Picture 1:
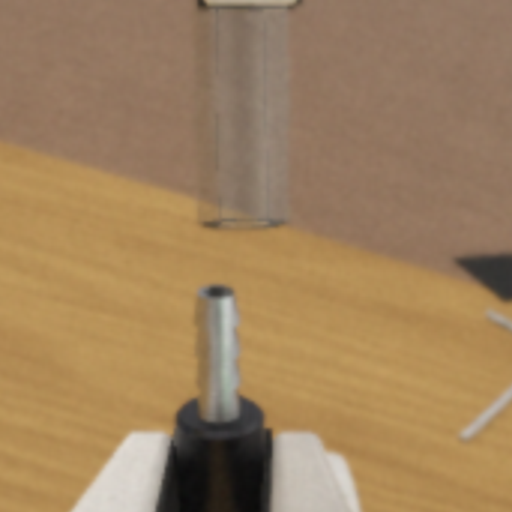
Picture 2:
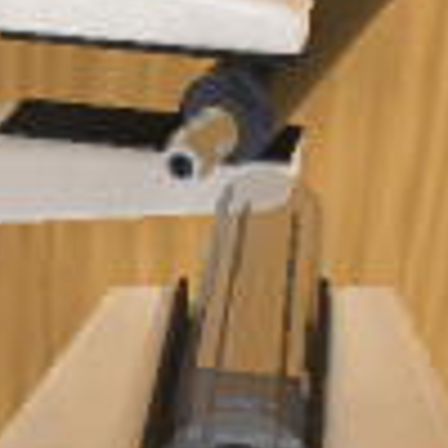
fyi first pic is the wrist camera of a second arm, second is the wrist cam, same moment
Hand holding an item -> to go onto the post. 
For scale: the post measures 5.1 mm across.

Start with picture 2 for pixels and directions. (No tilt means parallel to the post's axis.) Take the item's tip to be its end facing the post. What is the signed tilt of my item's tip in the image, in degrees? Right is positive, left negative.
-13°
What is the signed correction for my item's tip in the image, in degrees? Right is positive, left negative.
13°
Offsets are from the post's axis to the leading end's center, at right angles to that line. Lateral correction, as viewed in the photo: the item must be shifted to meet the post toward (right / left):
Left
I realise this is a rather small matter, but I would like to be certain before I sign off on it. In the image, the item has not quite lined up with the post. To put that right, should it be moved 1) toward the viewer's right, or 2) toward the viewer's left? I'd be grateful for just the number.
2
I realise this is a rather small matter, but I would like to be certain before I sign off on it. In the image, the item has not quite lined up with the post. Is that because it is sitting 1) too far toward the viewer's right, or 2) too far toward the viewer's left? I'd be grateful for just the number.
1
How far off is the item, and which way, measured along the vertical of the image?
3.4 mm toward the bottom
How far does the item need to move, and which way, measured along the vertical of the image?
3.4 mm toward the top
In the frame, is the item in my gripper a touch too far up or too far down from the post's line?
down
